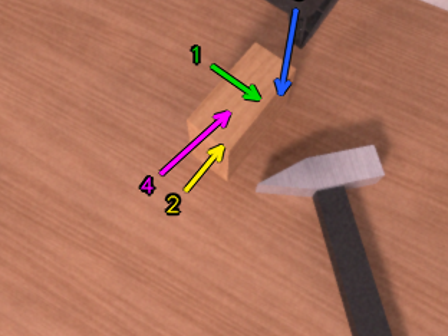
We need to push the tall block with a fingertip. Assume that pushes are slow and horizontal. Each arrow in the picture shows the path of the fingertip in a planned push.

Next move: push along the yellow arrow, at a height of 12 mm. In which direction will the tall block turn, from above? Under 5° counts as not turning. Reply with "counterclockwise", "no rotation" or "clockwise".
no rotation
